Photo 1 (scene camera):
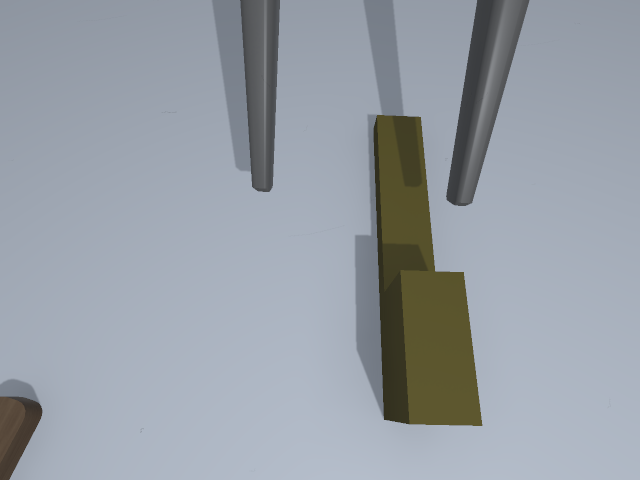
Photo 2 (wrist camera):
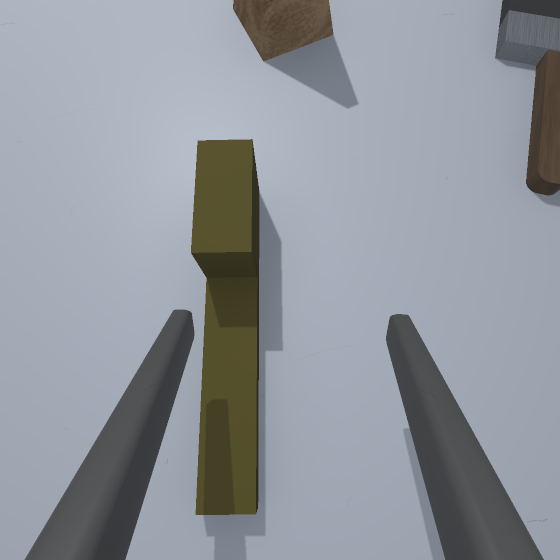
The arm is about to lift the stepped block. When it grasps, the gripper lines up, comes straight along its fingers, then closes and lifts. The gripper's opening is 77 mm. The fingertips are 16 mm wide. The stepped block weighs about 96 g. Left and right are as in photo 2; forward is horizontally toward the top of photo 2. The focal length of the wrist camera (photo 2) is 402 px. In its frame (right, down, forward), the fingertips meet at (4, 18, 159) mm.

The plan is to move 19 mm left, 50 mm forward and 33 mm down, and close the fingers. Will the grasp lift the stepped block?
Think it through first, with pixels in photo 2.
Open fingertips: (177, 241) and (326, 243)
Their height above the table: 16 mm
Way in: clear.
The fingers overlap it by 31 mm from their tips.
Width at the pads: 26 mm
Once gripped, the pads press on it head-on.
Weight: about 96 g
Center of mass: (230, 274)
The pads can hold that.
Answer: Yes.

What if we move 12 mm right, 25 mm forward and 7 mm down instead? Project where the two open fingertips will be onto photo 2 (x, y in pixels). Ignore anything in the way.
(228, 268) and (407, 272)

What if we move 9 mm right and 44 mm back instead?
(209, 442) and (422, 449)

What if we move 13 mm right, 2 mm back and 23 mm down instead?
(232, 338) and (404, 342)

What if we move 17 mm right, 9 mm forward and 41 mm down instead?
(246, 322) and (400, 325)

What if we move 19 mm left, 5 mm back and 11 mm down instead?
(154, 341) and (337, 345)
